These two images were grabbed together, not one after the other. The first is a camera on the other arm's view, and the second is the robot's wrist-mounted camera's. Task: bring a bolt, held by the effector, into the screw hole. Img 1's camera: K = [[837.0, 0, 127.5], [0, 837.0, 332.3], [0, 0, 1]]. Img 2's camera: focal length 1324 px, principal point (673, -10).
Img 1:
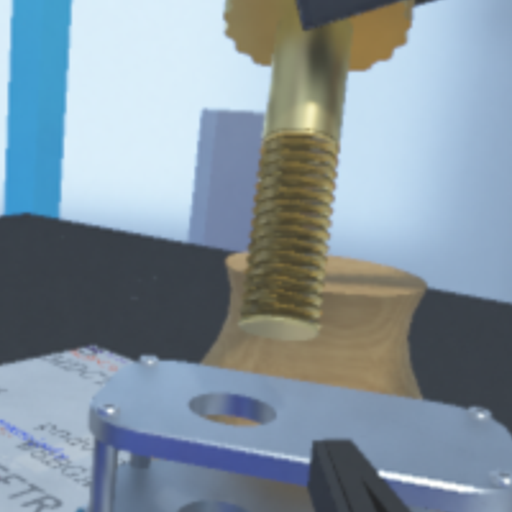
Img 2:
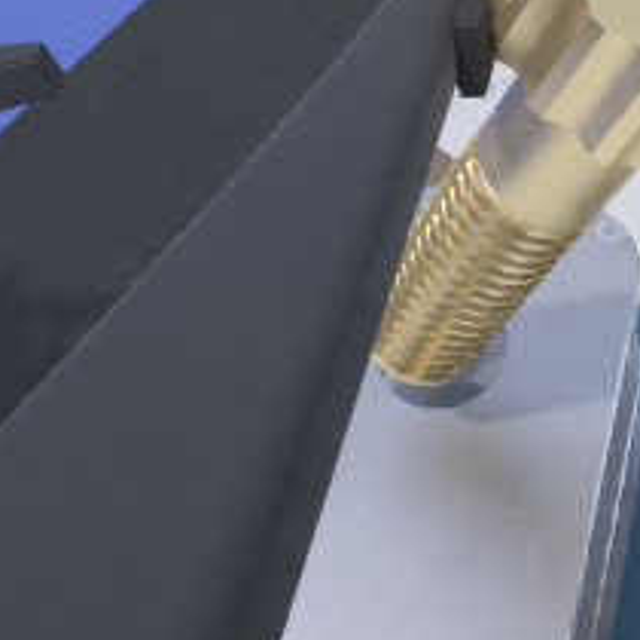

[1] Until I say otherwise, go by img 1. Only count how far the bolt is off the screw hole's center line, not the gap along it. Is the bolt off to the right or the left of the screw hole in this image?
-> The right

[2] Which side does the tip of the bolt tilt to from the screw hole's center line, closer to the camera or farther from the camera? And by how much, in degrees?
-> closer, 28°

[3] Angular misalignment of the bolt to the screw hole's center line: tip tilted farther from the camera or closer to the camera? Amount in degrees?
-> closer, 28°
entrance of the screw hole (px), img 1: (232, 408)
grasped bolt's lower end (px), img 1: (278, 331)
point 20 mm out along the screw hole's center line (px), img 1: (244, 311)
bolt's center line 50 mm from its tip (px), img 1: (306, 93)
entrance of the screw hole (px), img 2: (443, 349)
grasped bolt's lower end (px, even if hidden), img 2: (419, 327)
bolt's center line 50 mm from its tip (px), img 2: (592, 102)
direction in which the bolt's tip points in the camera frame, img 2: [-0.47, 0.61, 0.64]
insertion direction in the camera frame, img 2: [0.00, 0.71, 0.70]
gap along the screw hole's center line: 0.017 m
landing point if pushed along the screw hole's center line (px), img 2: (436, 395)
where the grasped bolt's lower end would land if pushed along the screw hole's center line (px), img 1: (266, 413)

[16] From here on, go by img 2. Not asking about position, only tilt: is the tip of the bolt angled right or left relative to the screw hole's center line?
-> left

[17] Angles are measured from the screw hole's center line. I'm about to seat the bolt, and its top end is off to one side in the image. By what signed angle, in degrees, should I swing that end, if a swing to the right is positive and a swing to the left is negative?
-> -26°
